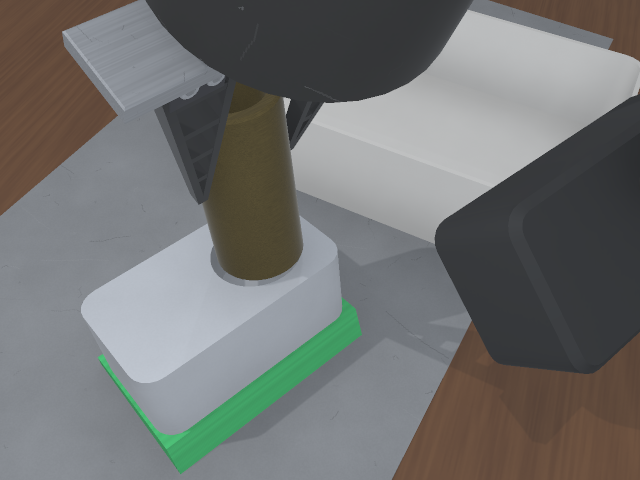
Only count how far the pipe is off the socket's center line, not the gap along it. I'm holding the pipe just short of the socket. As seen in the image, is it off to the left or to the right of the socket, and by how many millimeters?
To the right, 2.1 mm

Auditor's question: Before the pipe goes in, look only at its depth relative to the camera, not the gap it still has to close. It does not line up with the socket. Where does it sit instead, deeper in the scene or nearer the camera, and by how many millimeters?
Nearer the camera, 2.3 mm

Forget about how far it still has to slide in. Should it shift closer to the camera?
No
